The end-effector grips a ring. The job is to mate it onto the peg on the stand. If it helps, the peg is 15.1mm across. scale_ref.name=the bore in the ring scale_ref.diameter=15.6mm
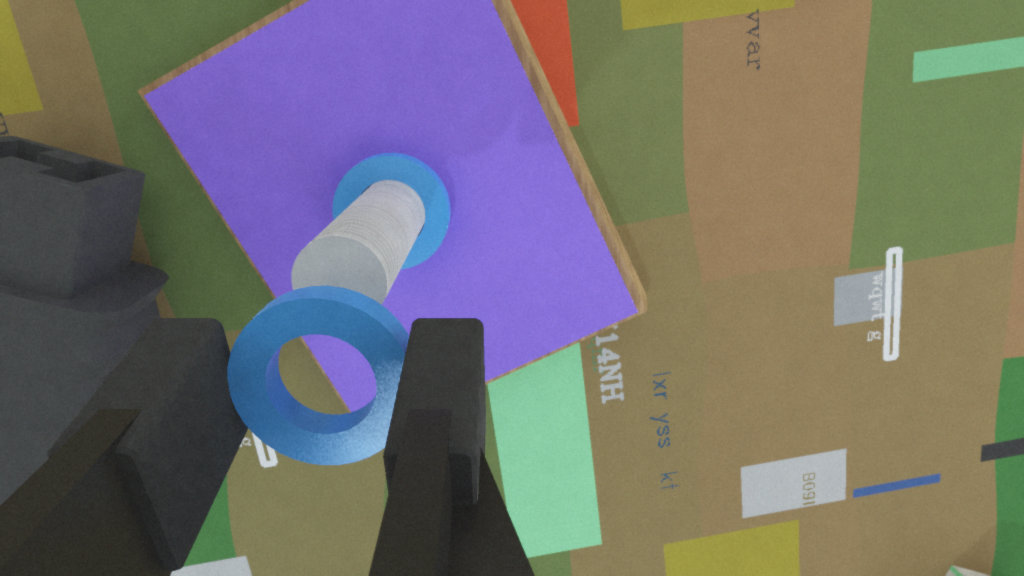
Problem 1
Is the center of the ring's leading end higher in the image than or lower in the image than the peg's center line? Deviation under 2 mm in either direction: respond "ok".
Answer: lower
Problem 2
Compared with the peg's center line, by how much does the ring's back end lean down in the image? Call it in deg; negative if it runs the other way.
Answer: 0.0
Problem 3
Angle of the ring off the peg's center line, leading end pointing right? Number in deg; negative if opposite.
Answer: 0.0
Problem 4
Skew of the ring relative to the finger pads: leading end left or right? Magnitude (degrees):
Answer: 0.0 degrees
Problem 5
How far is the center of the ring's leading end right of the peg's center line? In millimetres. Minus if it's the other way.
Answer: 0
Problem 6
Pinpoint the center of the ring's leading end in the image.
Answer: [331, 368]
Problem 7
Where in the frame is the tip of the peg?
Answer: [339, 282]
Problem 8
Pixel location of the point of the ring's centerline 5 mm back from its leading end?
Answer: [322, 383]
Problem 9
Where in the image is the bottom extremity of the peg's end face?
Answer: [343, 326]
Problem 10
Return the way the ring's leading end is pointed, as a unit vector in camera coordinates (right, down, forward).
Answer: [0.00, -0.33, 0.94]
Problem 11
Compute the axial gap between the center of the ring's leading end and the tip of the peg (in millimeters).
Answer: 10 mm
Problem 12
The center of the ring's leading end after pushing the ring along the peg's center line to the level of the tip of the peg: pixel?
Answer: [346, 341]
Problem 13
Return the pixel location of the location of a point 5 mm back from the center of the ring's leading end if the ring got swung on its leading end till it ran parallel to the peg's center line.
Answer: [322, 383]
